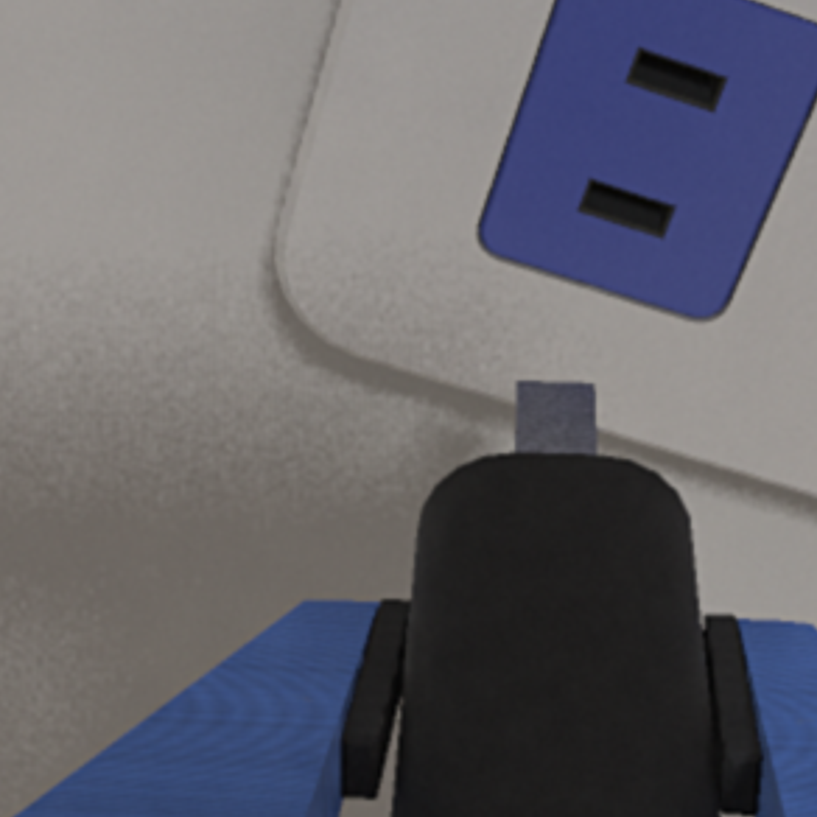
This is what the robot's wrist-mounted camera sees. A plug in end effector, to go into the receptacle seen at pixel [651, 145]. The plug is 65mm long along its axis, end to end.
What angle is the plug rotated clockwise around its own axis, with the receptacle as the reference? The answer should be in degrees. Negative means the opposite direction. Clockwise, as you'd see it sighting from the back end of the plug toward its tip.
-16
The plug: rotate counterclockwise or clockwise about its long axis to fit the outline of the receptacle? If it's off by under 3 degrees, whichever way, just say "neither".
clockwise
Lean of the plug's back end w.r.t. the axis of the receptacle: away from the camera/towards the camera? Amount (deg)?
1 degree towards
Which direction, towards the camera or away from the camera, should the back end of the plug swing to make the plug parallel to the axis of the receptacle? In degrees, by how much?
1 degree away
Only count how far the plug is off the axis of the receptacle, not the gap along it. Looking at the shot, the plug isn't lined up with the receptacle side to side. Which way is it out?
Left
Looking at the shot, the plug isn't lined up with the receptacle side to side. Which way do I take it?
Right
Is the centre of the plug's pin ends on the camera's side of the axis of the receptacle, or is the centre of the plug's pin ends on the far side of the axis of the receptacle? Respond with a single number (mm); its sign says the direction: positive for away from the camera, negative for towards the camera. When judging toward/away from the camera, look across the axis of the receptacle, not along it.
+16
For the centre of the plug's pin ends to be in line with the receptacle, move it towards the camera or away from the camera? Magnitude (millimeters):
16 mm towards
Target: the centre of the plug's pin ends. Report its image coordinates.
(552, 455)
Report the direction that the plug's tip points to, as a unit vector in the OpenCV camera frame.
[-0.02, -0.58, 0.82]
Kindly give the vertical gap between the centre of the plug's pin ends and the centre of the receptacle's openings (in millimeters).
25
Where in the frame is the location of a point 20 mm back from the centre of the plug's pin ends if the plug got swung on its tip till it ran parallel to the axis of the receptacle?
(545, 596)
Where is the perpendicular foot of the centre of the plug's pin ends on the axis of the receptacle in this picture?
(653, 279)
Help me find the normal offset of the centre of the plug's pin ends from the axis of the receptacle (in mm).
18
